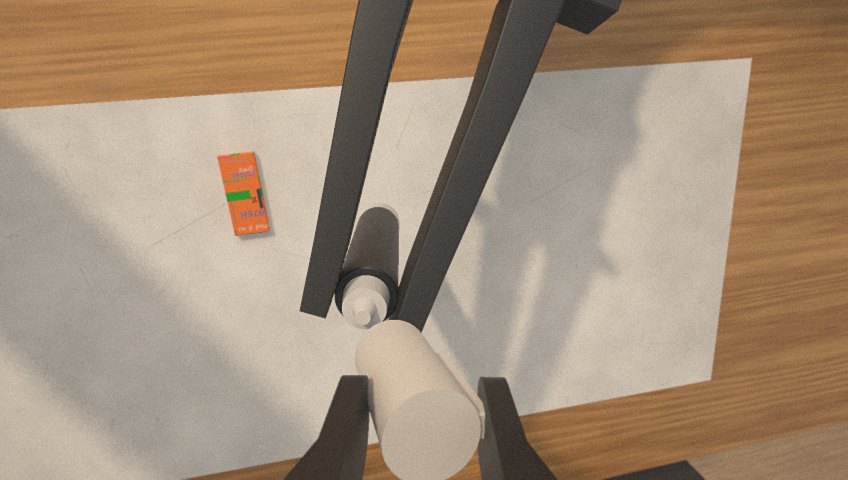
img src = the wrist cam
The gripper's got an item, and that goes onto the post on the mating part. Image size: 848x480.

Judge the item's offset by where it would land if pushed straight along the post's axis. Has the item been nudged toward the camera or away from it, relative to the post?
Away from it

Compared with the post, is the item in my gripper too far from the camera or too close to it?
It's too far from the camera.

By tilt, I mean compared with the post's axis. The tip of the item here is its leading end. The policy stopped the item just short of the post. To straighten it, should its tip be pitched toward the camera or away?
Its tip should be pitched toward the camera.

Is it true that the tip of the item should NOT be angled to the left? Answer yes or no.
yes

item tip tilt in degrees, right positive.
-12

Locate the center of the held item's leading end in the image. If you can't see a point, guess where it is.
[391, 354]

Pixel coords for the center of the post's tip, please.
[362, 317]

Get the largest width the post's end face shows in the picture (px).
16

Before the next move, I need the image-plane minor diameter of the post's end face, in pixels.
14

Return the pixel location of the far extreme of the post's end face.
[362, 324]

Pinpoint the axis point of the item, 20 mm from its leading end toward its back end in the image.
[408, 389]

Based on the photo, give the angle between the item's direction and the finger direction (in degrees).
16

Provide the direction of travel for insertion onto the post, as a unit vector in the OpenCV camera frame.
[-0.05, -0.28, 0.96]

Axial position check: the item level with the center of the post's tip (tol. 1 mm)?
No

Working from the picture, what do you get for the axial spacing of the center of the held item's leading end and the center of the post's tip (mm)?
13

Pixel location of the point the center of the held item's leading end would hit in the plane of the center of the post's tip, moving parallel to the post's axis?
[391, 331]
